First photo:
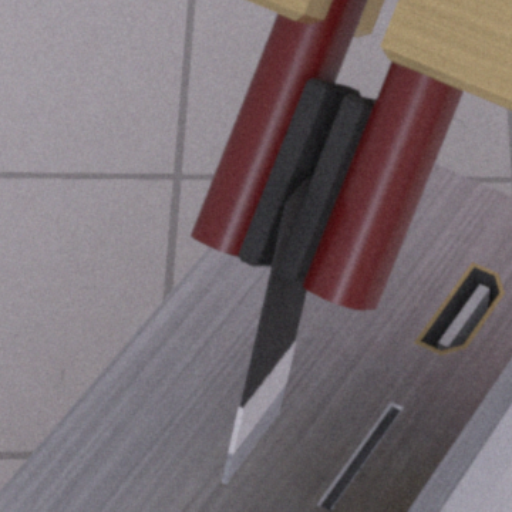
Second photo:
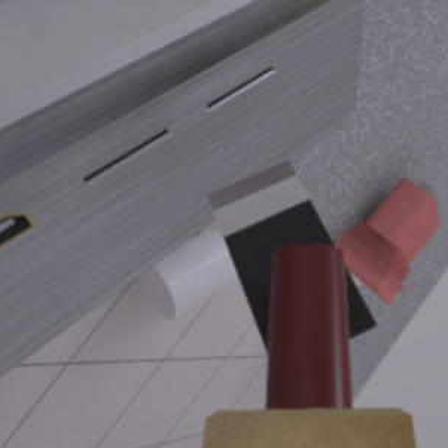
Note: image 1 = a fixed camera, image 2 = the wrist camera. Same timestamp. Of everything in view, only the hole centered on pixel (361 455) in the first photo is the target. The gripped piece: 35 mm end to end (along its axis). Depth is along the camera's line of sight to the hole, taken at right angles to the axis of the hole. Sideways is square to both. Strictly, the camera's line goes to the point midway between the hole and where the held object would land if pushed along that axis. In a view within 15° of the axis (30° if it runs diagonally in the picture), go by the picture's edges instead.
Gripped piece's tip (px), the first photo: (251, 446)
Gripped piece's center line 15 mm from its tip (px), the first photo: (277, 334)
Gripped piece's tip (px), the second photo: (248, 177)
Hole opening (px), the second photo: (128, 155)
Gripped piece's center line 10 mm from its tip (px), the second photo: (267, 218)
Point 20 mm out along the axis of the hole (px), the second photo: (197, 221)
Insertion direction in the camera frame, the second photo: [-0.71, -0.52, 0.47]
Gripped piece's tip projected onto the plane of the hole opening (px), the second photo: (200, 137)

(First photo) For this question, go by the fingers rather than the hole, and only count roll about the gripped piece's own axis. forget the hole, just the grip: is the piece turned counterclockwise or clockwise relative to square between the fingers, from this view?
counterclockwise

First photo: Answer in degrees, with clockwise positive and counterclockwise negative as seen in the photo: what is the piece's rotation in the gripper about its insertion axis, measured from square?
-9.3°

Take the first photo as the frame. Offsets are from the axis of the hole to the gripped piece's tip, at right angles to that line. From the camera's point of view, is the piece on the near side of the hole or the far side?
The near side.

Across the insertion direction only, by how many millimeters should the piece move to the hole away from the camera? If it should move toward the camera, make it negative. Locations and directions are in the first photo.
+9.3 mm

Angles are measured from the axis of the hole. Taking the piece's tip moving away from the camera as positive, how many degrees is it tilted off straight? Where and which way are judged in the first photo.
-18.8°

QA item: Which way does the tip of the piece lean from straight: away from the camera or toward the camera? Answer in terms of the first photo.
The tip leans 18.8° toward the camera.

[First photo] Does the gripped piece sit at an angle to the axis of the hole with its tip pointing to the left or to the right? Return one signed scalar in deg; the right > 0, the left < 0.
-11.4

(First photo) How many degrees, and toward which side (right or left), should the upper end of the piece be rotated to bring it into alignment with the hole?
11.4° to the left

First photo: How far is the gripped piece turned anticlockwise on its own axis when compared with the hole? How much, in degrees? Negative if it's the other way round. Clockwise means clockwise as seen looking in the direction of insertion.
9.2

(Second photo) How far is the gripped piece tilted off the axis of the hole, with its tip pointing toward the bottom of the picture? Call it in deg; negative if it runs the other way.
-20.1

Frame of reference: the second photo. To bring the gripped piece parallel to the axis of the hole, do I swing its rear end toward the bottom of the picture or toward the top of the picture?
Up
